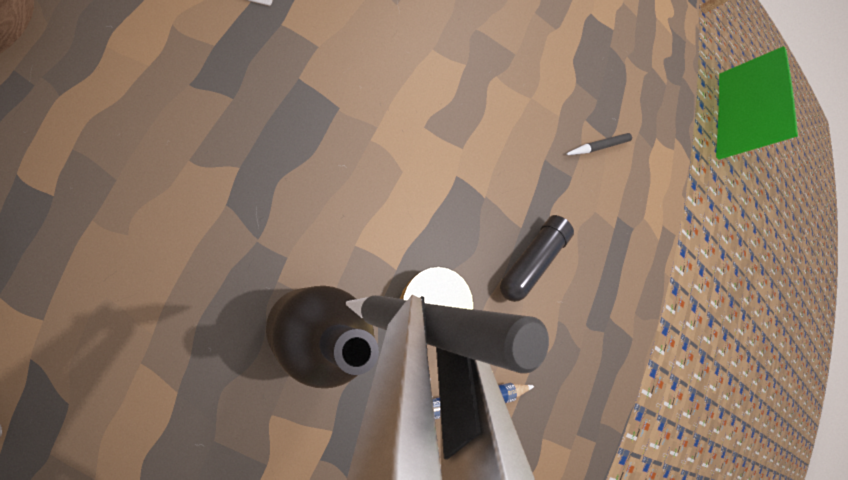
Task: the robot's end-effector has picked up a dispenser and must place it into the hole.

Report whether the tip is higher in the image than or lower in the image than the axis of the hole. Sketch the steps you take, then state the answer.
Tip at (348, 303), hole at (356, 352)
Gap along the axis ≈ 2.7 mm
Pushed straight in, it lands at (346, 303)
Its miss has a component of 48.9 px toward the top of the picture
Scale that way ≈ 2.43 px/mm
Offset = 48.9 / 2.43 = 20.1 mm
Answer: Higher

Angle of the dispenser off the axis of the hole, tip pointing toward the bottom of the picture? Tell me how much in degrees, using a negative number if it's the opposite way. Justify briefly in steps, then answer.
Tip at (348, 303)
50 mm back along its center line: (394, 315)
If it were straight, that would be at (389, 304)
The difference has a component of 10.3 px toward the bottom of the picture
At about 3.4 px/mm, that's 10.3 / 3.4 = 3.0 mm
Its tail end leans asin(3.0 / 50) = 3° that way, so its tip points toward the top of the picture
Answer: -3

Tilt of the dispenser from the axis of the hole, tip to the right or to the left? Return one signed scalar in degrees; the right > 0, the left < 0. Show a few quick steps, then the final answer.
Tip at (348, 303)
50 mm back along its center line: (394, 315)
If it were straight, that would be at (389, 304)
The difference has a component of 5.3 px to the right
At about 3.21 px/mm, that's 5.3 / 3.21 = 1.7 mm
Its tail end leans asin(1.7 / 50) = 2° that way, so its tip points to the left
Answer: -2
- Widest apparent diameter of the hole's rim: 30 px
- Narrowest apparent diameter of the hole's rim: 29 px
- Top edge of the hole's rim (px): (356, 337)
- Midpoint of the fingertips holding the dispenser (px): (430, 319)
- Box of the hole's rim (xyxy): [341, 337, 371, 367]
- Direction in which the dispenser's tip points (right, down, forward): [-0.43, 0.07, 0.90]
